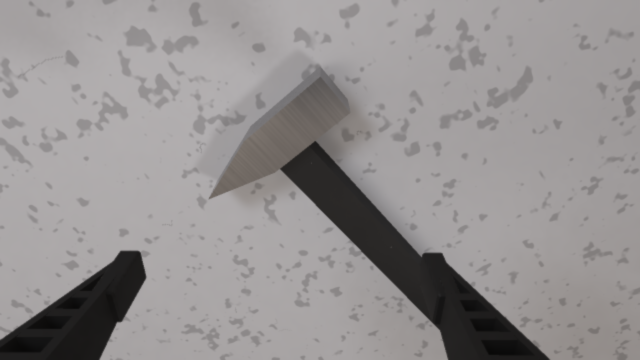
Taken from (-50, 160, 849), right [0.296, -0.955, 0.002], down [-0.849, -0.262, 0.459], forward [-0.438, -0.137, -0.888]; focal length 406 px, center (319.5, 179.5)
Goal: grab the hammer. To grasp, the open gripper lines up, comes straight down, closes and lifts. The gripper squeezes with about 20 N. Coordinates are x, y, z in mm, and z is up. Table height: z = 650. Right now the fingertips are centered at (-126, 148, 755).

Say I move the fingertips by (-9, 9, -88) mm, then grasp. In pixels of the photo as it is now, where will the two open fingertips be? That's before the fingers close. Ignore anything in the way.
(192, 156) and (355, 158)

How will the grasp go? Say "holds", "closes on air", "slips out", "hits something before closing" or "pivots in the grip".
holds

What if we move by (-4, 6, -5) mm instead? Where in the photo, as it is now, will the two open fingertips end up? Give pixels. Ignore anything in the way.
(128, 259) and (392, 261)

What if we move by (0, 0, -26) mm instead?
(172, 215) and (402, 217)

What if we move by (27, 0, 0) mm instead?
(155, 185) and (461, 187)

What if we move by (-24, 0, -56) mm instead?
(187, 223) and (370, 224)

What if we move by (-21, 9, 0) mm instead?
(107, 309) and (365, 310)

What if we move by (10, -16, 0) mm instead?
(204, 249) and (485, 251)

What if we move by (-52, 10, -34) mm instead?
(139, 300) and (330, 301)
